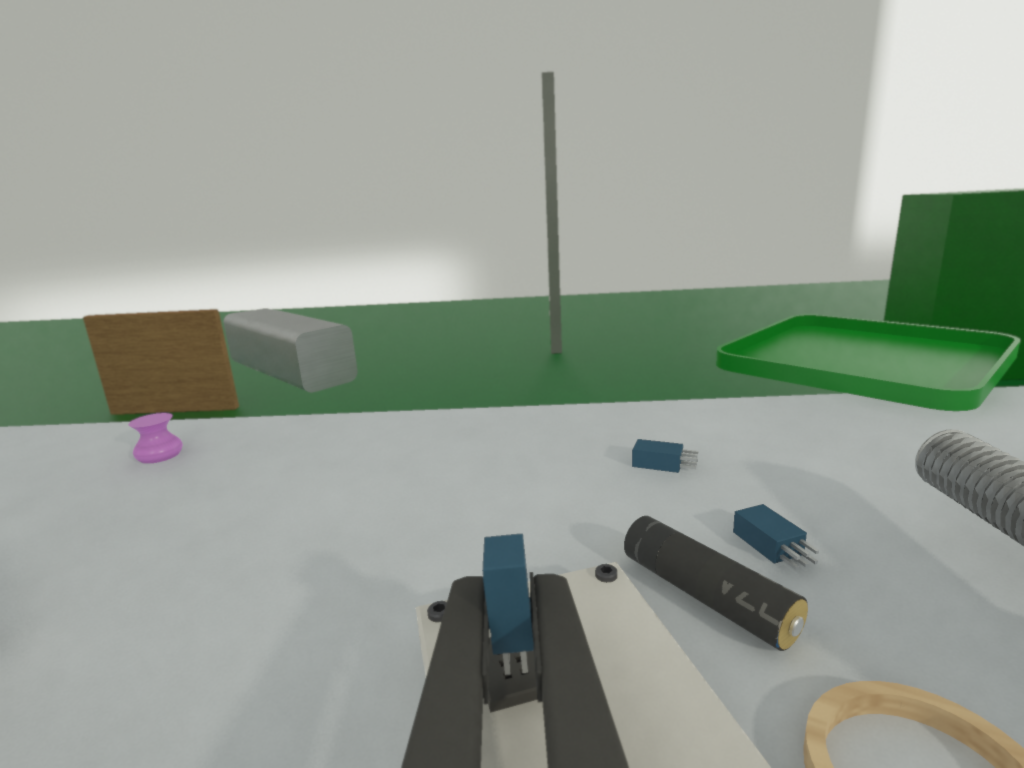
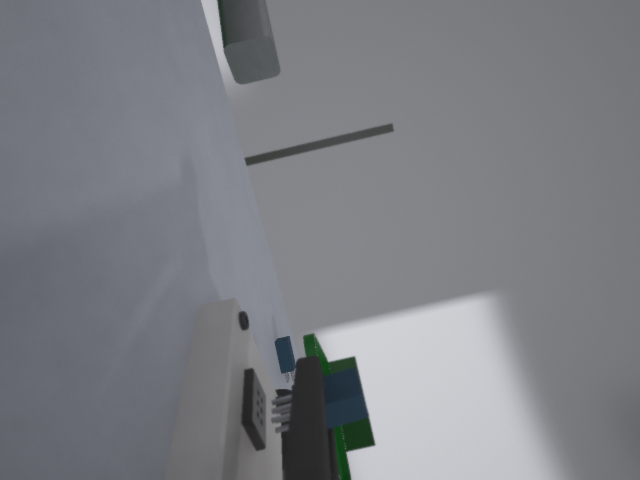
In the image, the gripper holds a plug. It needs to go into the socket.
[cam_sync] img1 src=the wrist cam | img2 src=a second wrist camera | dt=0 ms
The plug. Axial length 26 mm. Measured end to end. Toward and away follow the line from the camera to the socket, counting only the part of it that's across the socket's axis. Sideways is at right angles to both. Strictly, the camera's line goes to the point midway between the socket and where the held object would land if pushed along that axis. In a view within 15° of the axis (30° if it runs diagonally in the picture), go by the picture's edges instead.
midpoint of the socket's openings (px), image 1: [511, 660]
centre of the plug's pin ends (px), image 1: [516, 658]
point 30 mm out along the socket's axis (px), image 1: [503, 539]
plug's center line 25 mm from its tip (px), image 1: [503, 552]
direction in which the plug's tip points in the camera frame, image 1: [0.10, 0.96, 0.27]
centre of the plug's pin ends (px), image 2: [273, 416]
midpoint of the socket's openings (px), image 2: [259, 407]
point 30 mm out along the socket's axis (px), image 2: [362, 384]
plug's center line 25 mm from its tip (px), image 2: [360, 391]
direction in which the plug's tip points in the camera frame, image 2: [-0.96, 0.27, 0.00]
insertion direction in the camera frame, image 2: [-0.97, 0.22, 0.02]
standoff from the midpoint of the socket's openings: 4.0 mm
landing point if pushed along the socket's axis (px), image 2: [259, 419]
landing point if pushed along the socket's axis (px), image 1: [517, 674]
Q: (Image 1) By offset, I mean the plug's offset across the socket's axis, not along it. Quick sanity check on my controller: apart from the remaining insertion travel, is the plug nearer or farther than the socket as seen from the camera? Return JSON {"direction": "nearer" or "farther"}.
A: {"direction": "nearer"}
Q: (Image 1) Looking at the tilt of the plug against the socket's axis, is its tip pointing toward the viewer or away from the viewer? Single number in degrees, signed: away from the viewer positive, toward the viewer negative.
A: -2.1
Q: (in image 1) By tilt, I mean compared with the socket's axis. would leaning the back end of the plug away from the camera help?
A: no
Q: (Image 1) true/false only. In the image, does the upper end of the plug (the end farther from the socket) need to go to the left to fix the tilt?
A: false
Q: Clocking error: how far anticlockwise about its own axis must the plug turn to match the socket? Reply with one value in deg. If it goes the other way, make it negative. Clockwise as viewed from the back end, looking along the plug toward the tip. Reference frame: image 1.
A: 14.2
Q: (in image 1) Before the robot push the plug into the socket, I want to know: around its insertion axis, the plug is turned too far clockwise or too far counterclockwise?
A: Too far clockwise
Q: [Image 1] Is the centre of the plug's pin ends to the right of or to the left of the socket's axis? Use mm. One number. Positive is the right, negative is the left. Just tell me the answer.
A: 0.9
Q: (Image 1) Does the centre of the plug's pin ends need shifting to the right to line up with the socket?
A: no
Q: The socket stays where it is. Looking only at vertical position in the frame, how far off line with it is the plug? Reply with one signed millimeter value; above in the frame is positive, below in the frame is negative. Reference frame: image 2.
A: -3.2 mm
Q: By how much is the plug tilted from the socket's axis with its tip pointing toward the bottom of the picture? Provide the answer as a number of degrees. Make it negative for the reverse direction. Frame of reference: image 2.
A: 3.2
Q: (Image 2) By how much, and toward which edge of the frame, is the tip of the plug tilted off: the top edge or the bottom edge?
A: 3.2° toward the bottom edge
